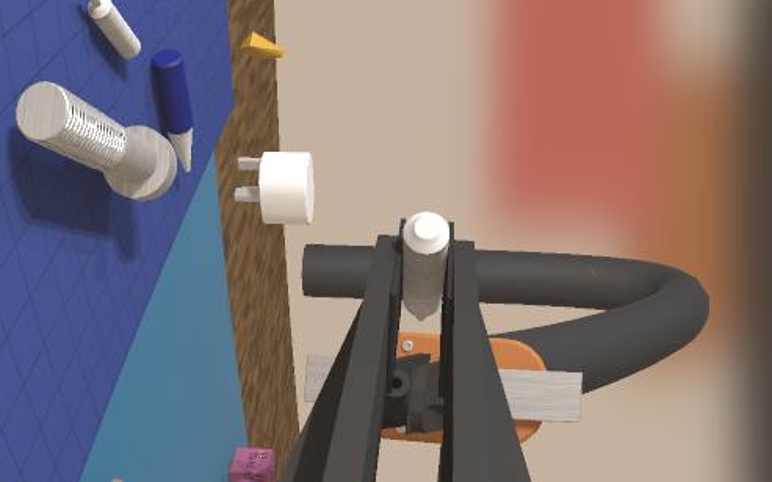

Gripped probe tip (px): [420, 321]
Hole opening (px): [395, 382]
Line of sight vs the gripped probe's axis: 19°
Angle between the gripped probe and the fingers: 53°
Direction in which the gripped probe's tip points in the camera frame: [-0.03, 0.55, 0.84]
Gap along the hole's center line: 52.9 mm
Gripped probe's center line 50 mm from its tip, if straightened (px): [432, 218]
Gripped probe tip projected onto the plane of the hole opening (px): [413, 386]

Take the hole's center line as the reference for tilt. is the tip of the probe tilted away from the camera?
yes

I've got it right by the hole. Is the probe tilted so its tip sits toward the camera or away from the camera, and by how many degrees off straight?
Tip away from the camera, 2°

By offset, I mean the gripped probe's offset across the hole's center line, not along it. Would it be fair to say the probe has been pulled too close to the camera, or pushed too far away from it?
pulled

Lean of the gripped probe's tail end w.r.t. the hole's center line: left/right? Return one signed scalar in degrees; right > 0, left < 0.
-1

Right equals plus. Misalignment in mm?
5.2 mm
